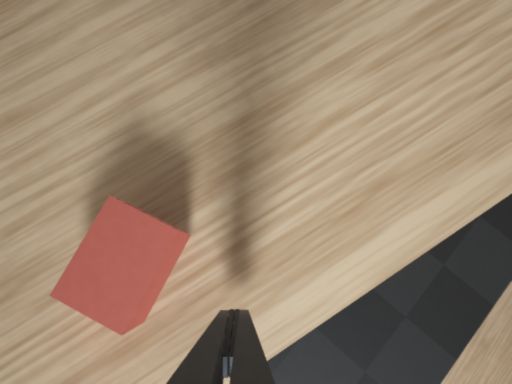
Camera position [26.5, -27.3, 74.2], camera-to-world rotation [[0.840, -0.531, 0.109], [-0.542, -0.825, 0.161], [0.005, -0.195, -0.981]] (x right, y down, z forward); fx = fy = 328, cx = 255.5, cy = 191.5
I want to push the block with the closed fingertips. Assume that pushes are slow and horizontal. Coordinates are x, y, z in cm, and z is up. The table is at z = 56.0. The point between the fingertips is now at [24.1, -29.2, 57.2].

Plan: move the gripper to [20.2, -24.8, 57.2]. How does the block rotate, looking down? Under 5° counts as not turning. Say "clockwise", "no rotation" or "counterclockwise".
clockwise

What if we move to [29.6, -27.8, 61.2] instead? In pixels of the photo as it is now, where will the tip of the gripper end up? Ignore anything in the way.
[327, 225]

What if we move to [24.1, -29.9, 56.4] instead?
[243, 327]
